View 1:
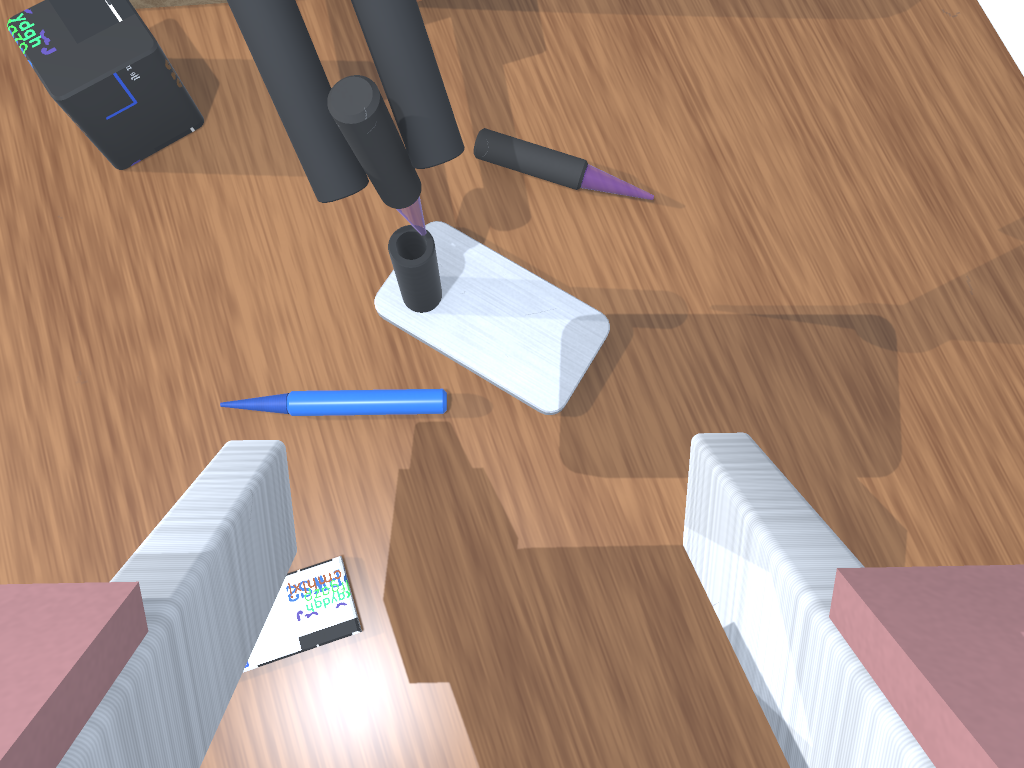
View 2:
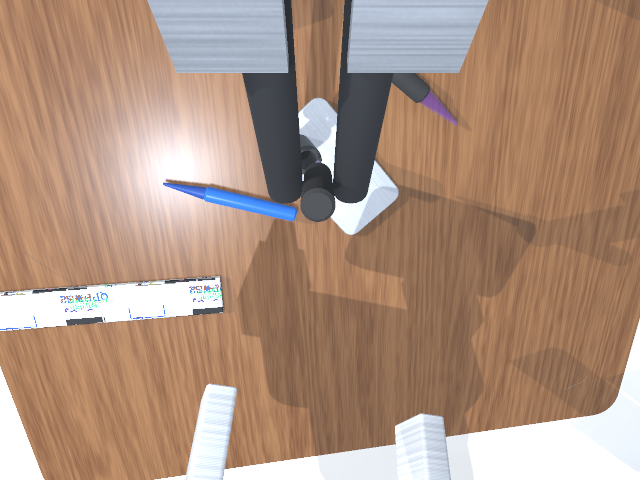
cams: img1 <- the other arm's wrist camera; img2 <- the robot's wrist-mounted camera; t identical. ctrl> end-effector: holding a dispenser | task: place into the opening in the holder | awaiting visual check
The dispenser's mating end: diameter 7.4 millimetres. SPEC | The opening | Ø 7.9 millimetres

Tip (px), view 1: (423, 232)
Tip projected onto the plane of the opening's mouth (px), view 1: (424, 241)
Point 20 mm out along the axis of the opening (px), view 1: (402, 206)
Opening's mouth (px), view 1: (411, 245)
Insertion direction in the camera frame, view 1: [-0.02, 0.25, 0.97]
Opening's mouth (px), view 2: (307, 160)
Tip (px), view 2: (317, 162)
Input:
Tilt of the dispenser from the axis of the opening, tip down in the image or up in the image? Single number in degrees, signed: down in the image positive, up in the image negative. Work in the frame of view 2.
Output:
-0.2
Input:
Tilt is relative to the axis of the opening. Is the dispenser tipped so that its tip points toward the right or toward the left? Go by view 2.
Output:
Its tip points toward the right.
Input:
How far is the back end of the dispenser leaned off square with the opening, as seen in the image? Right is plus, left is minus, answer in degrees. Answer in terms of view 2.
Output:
-8.0°
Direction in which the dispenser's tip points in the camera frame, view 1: [0.11, 0.20, 0.97]
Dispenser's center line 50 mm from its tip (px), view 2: (317, 198)
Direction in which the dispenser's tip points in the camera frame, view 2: [0.00, -0.37, 0.93]
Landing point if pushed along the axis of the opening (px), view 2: (316, 160)
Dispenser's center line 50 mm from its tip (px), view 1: (364, 119)
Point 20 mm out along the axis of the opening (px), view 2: (313, 171)
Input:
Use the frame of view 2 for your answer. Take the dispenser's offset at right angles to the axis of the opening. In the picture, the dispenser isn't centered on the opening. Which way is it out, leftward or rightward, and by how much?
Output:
Rightward, 3.6 mm
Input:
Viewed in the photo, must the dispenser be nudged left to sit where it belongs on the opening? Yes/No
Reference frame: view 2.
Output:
Yes
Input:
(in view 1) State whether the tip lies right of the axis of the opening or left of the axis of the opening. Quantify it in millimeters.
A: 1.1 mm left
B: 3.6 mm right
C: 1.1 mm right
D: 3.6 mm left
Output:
B
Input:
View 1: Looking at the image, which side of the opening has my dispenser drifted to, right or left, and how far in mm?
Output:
Right, 3.6 mm
